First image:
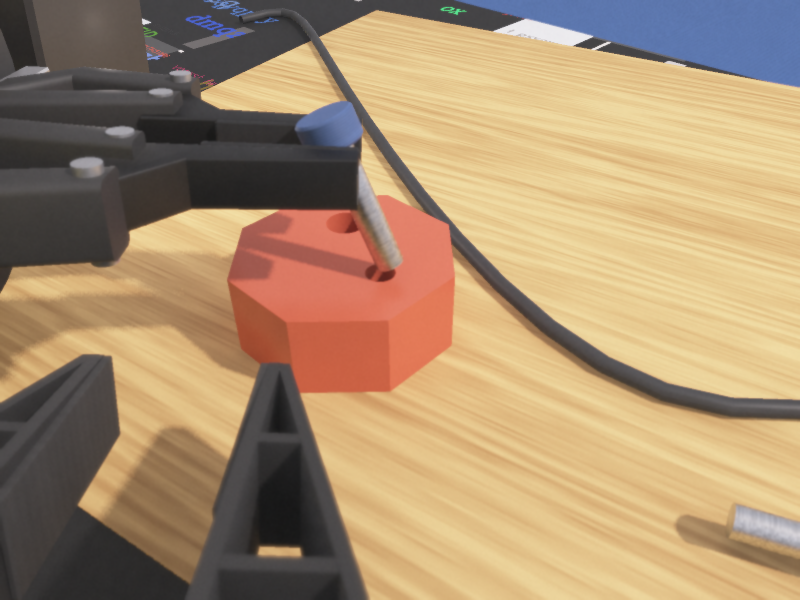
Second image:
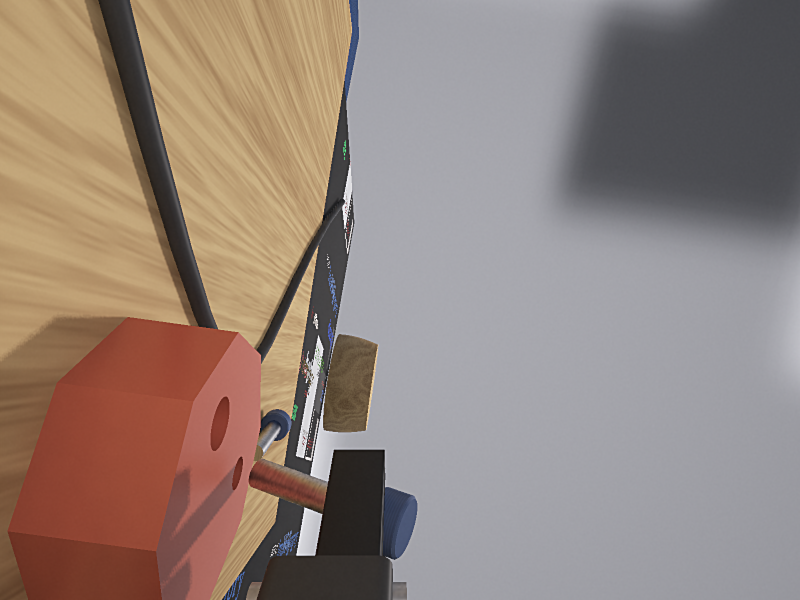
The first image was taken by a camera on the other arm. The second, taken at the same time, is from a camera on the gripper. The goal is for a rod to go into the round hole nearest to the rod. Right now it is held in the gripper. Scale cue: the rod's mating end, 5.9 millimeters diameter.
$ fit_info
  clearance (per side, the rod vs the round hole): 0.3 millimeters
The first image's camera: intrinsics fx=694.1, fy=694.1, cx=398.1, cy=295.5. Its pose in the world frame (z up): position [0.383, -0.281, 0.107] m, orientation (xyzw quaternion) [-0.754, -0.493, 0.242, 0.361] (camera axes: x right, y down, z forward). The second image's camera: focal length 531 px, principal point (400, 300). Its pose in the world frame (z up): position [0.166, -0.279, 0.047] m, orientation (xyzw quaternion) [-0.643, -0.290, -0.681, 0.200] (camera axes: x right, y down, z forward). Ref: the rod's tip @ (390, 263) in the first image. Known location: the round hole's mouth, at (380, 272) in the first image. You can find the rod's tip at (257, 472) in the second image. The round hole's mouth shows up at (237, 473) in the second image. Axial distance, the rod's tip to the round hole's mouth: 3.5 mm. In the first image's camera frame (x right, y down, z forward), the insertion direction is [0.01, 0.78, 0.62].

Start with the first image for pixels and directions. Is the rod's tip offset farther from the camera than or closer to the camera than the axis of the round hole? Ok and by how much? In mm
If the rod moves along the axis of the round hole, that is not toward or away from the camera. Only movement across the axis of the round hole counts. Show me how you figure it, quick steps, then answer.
The first image: leading end at (390, 263), round hole at (380, 272)
The second image: leading end at (257, 472), round hole at (237, 473)
Let g be the gap along the axis, d the offset away from the first image's camera, and s the offset to the right in the first image
s ≈ 2.1 mm
In the first image it looks 1.9 mm out along the axis: 0.8 g + 0.6 d - 0.01 s = 1.9
In the second image it looks 4.0 mm out along the axis: 0.97 g - 0.17 d + 0.15 s = 4.0
Solving: g = 3.5 mm, d = -1.5 mm
Final answer: Closer, 1.5 mm

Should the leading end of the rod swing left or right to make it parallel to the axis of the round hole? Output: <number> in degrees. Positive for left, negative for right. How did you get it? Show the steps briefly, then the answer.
Leading end at (390, 263)
30 mm back along its center line: (330, 131)
If it were straight, that would be at (387, 127)
The difference has a component of 58.0 px left
At about 5.47 px/mm, that's 58.0 / 5.47 = 10.6 mm
Its back end leans asin(10.6 / 30) = 21° that way, so its leading end points right
Final answer: 21

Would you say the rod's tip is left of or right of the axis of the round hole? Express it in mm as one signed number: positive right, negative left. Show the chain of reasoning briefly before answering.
Leading end at (390, 263), round hole at (380, 272)
Gap along the axis ≈ 3.5 mm
Pushed straight in, it lands at (390, 276)
Its miss has a component of 10.1 px right
Scale that way ≈ 4.74 px/mm
Offset = 10.1 / 4.74 = 2.1 mm
Final answer: 2.1

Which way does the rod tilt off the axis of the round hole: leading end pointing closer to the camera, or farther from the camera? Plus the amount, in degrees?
Closer, 8°
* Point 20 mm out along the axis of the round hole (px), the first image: (377, 189)
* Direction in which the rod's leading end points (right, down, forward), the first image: [0.37, 0.79, 0.49]
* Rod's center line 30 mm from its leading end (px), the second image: (389, 521)
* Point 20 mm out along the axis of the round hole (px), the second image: (335, 486)
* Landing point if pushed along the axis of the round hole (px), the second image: (241, 470)
